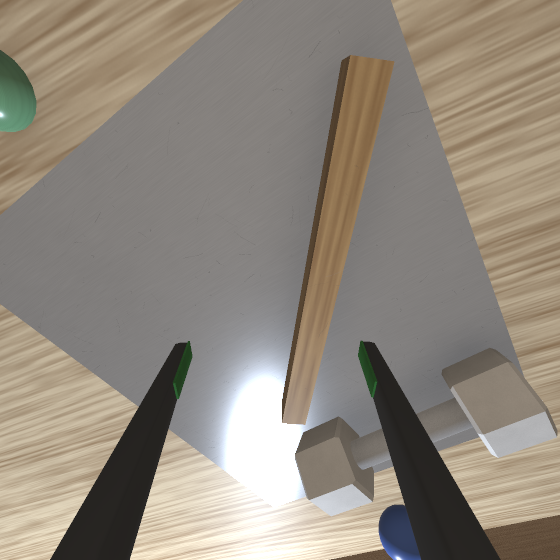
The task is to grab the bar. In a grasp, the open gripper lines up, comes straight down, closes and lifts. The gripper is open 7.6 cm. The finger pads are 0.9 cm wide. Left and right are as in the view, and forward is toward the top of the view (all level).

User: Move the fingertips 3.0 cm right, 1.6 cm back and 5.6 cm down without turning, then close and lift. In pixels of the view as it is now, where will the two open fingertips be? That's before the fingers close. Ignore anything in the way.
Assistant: [263, 306] and [382, 306]

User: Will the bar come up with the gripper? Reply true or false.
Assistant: false

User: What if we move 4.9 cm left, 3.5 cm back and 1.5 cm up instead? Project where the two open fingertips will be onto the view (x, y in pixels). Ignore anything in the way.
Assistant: [90, 428] and [253, 426]

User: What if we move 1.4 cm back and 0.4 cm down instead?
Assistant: [197, 365] and [353, 364]

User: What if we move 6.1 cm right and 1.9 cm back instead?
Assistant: [322, 376] and [478, 375]

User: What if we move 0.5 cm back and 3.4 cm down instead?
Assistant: [207, 312] and [343, 312]
